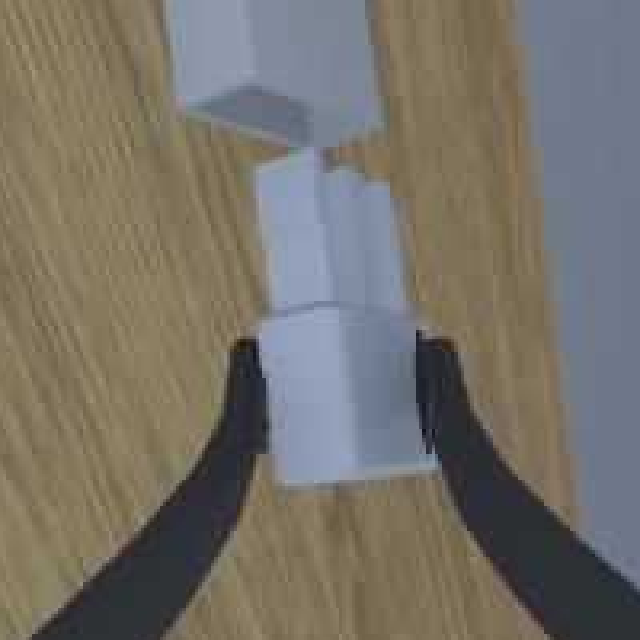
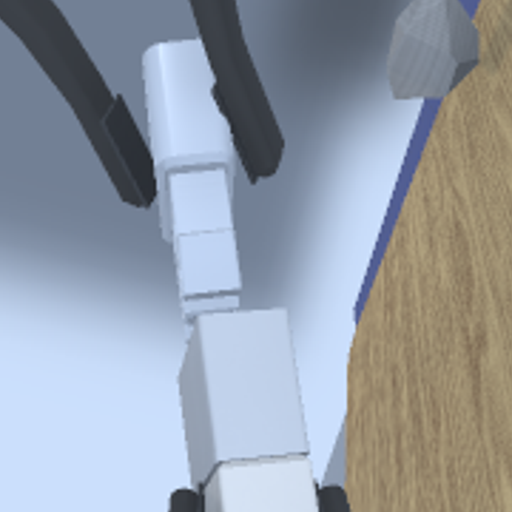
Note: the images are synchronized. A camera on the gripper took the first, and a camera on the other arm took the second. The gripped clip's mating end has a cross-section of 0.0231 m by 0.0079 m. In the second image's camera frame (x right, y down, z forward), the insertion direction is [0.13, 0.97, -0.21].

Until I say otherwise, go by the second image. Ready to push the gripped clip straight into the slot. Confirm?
No. Turn the gripped clip 7° anticlockwise, as seen from its rear end. Move the gripped clip 1.7 mm to the right and 5.3 mm nearer to the camera. Then push it straight in.

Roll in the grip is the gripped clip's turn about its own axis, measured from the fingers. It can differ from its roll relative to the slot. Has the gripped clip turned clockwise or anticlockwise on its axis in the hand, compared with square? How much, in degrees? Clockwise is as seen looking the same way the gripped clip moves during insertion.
anticlockwise, 29°
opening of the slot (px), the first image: x=286, y=119
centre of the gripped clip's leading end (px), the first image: x=324, y=175
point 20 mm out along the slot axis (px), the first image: x=308, y=281
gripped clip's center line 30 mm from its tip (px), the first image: x=360, y=420
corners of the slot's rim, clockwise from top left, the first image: x=193, y=109, x=251, y=84, x=369, y=127, x=314, y=148
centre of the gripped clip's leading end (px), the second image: x=212, y=318
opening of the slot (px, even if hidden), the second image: x=228, y=347
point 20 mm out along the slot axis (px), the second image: x=209, y=214
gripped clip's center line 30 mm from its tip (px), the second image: x=186, y=131
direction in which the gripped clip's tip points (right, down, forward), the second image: [0.13, 0.97, -0.21]
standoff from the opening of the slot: 6.4 mm
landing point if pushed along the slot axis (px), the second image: x=217, y=360
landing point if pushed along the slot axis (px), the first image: x=317, y=126
